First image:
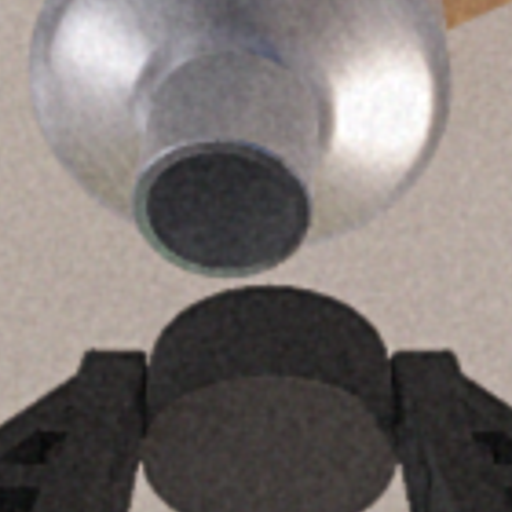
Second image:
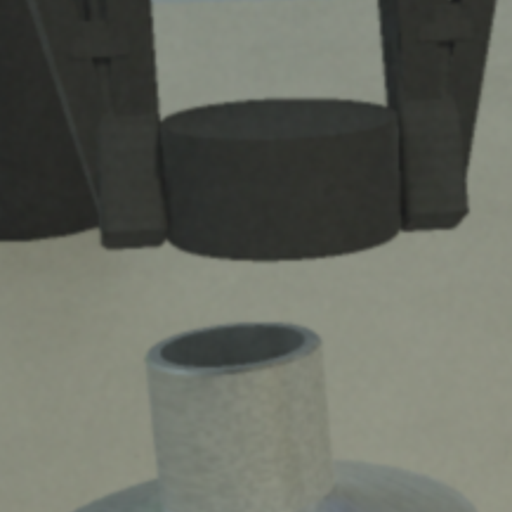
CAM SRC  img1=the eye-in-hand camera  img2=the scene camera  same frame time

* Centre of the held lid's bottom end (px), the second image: [283, 234]
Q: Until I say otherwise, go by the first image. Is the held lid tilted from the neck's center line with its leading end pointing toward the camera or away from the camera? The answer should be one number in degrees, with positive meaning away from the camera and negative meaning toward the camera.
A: 0
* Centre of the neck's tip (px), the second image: [232, 345]
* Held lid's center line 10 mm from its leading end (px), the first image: [269, 452]
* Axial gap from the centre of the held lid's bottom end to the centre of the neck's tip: 12.6 mm
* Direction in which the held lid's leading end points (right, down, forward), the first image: [0.00, -0.55, 0.84]
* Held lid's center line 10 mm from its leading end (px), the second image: [279, 131]
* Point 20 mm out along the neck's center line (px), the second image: [212, 148]
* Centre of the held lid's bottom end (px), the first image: [269, 370]
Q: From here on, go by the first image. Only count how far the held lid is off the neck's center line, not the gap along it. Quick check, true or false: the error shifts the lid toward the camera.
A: False
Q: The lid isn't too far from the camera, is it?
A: Yes, it is.
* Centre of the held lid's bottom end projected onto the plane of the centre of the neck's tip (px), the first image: [276, 280]
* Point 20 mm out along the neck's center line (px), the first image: [200, 362]
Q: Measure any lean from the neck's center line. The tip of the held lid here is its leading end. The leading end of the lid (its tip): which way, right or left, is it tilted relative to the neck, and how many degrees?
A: Left, 3°
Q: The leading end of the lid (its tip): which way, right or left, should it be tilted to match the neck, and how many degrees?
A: Right, 3°
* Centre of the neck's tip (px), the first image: [221, 213]
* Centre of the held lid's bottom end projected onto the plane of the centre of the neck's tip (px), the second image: [296, 361]
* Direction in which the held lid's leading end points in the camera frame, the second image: [0.03, 0.97, 0.25]
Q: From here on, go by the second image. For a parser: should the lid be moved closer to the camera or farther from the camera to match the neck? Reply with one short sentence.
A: It should be moved farther from the camera.
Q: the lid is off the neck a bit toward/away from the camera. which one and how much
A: toward, 8.0 mm
